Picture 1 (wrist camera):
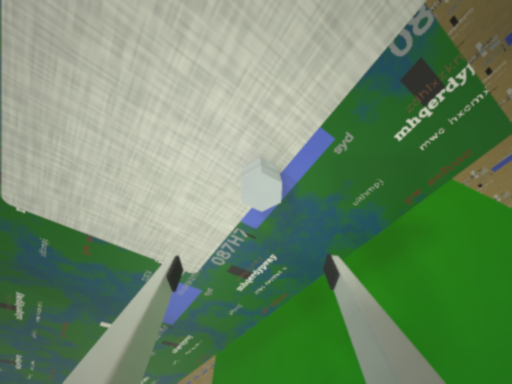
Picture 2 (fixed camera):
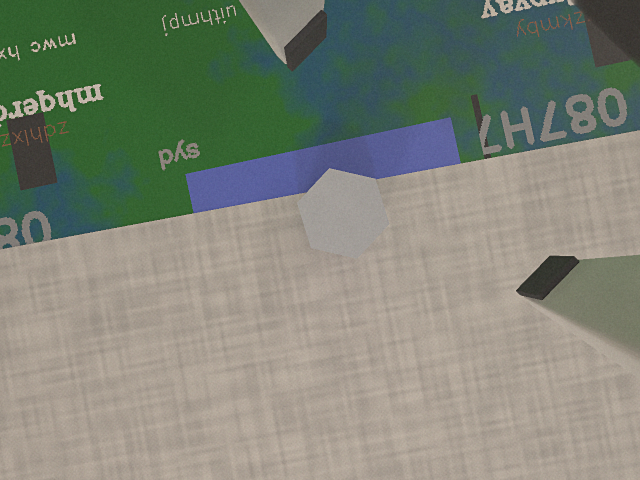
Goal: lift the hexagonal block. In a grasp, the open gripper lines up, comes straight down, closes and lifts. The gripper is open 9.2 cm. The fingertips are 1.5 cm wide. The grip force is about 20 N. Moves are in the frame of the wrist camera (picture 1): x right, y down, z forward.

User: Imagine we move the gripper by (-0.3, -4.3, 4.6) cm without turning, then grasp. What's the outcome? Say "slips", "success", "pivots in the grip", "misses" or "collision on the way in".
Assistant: success

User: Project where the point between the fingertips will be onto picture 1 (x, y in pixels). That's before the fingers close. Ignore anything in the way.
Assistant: (251, 194)

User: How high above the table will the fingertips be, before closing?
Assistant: 1.8 cm
